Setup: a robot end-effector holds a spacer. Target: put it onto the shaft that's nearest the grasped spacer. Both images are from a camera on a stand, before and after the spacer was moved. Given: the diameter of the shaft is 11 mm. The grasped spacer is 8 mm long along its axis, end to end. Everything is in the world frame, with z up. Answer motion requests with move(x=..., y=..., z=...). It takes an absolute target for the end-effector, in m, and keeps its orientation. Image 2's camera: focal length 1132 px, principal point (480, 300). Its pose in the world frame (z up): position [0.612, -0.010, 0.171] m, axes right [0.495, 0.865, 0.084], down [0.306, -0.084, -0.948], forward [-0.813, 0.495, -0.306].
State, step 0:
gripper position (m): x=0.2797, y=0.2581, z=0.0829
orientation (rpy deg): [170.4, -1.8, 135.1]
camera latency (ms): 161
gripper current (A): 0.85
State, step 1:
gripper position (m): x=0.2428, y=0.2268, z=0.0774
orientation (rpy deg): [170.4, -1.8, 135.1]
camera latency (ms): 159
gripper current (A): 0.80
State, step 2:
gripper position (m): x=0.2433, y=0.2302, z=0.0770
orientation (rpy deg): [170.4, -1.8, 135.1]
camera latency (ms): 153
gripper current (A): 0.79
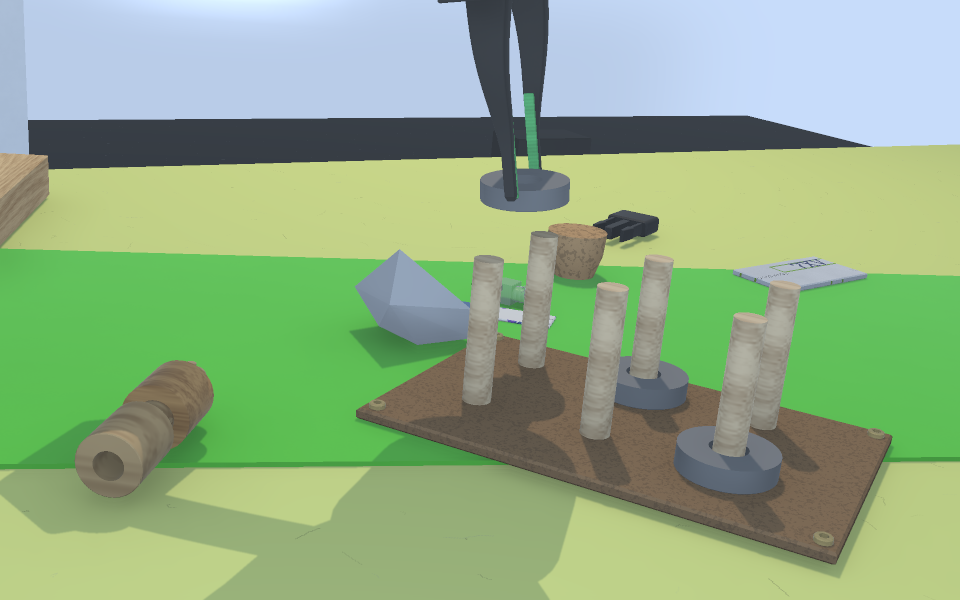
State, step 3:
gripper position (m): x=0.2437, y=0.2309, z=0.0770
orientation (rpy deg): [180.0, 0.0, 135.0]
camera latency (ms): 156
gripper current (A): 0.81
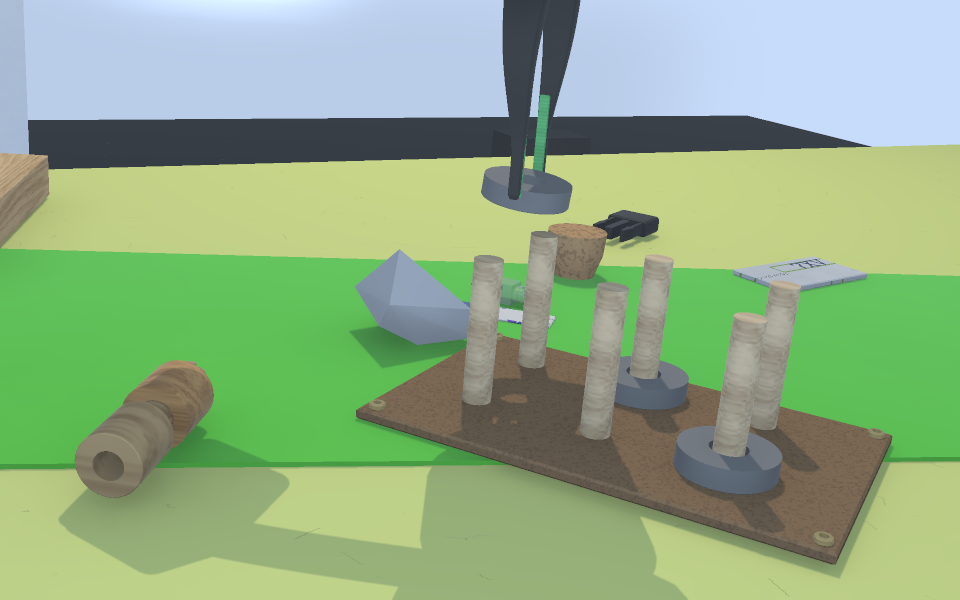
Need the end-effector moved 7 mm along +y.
move(x=0.2437, y=0.2379, z=0.0770)
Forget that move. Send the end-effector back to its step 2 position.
move(x=0.2433, y=0.2302, z=0.0770)
